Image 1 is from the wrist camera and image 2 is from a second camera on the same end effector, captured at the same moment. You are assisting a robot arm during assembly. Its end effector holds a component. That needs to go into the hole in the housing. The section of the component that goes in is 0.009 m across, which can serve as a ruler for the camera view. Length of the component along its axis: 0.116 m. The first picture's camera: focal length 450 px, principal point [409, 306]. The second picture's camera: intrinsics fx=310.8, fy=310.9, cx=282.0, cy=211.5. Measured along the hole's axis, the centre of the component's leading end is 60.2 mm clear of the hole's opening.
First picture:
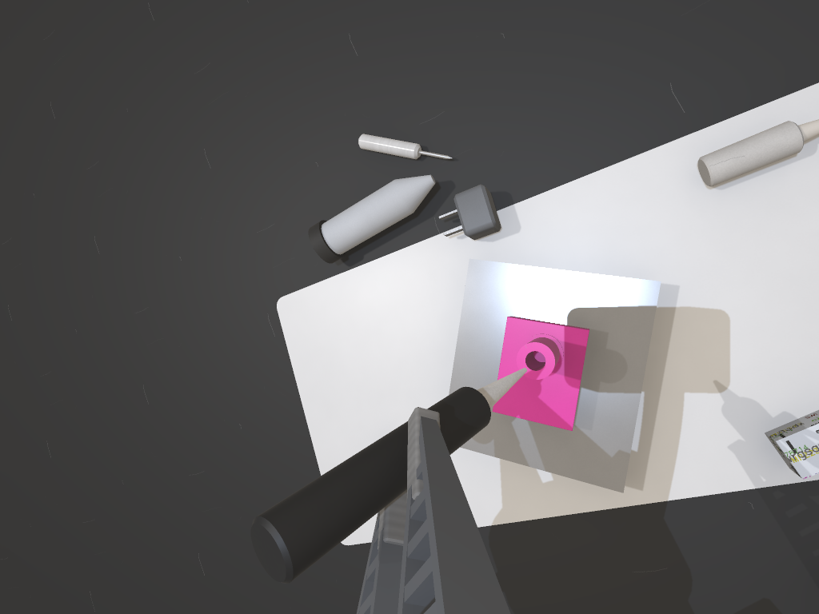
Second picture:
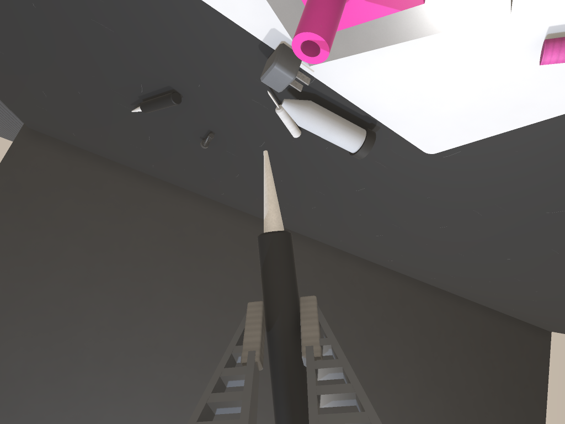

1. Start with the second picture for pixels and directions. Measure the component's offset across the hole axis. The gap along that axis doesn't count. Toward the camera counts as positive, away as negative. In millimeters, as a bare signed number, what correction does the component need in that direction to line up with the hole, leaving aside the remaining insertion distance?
1.4
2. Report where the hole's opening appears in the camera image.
[310, 49]
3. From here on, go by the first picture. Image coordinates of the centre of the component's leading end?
[525, 369]
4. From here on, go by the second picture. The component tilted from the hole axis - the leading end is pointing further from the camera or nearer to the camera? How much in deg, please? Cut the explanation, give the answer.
Nearer, 1°
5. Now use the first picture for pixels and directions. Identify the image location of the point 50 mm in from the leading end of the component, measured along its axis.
[451, 422]
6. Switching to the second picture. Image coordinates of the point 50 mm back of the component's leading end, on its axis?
[277, 261]
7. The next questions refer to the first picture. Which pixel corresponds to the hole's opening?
[535, 360]
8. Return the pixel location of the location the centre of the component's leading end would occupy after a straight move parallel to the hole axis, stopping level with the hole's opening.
[540, 354]
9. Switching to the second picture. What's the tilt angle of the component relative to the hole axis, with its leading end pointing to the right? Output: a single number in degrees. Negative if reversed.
-24
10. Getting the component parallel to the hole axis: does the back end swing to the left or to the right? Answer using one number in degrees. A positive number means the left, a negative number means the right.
24
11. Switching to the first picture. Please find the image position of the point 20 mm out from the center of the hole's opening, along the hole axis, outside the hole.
[530, 365]
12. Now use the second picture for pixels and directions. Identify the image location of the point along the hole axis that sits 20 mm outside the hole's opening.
[299, 81]
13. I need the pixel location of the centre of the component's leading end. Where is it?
[265, 151]
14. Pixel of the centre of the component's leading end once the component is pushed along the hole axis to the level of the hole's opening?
[302, 47]
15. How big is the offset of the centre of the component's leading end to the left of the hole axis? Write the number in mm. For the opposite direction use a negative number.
4.1
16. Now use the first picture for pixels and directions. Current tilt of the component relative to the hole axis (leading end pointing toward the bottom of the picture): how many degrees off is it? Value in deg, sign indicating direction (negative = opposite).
-13
